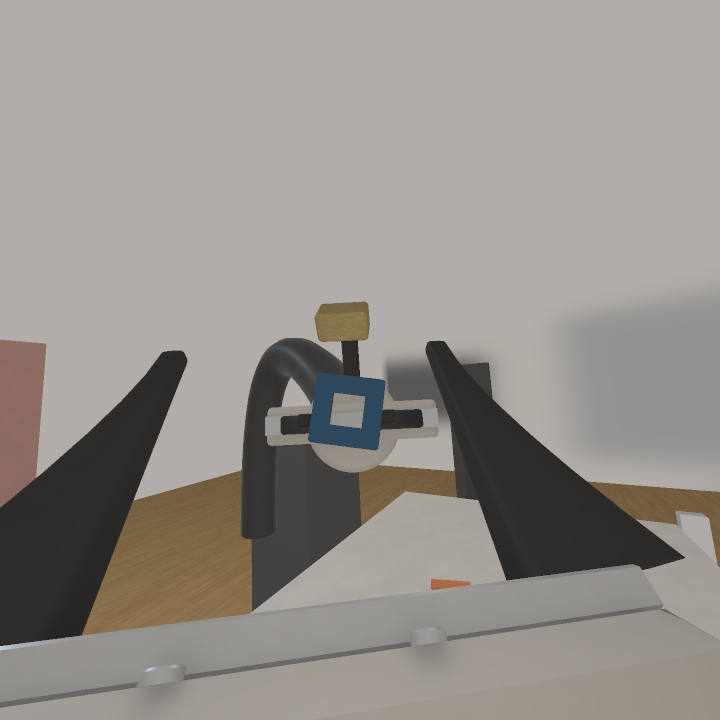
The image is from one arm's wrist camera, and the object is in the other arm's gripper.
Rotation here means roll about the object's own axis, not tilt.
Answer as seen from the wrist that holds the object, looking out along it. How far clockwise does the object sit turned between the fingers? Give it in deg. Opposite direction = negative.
-10
